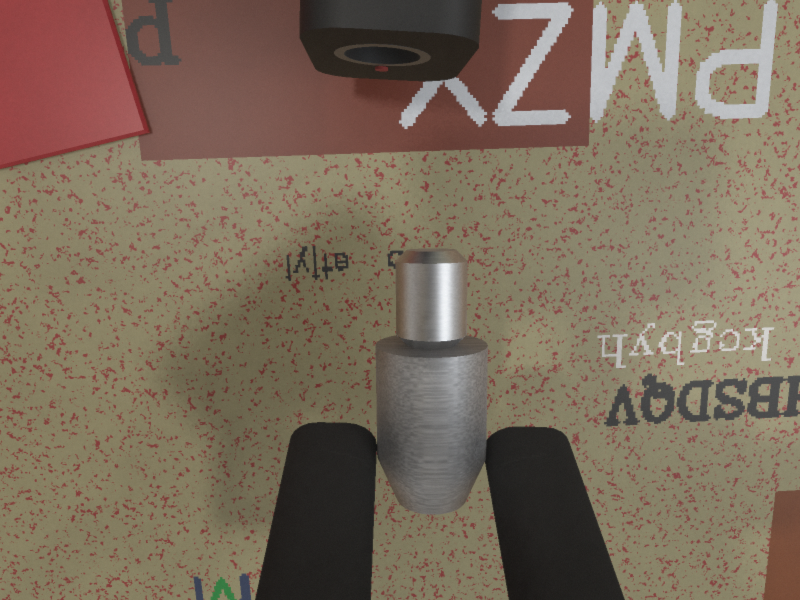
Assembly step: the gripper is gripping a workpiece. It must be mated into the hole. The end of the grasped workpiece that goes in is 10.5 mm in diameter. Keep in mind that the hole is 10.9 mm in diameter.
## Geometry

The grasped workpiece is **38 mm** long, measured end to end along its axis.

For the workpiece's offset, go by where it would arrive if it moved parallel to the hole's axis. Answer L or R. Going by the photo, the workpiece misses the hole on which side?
R
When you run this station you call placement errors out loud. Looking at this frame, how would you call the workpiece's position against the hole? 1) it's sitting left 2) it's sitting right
2
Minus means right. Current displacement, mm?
-8 mm
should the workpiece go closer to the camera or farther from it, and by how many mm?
farther from the camera, 3 mm
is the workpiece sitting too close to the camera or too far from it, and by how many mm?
too close to the camera, 3 mm
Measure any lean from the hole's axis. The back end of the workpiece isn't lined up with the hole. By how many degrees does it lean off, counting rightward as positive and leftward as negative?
+3°
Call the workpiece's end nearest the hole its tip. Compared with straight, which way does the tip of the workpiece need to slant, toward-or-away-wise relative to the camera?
Toward the camera
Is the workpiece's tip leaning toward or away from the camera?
It's leaning away from the camera.
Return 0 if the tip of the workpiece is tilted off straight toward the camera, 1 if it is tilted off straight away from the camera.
1
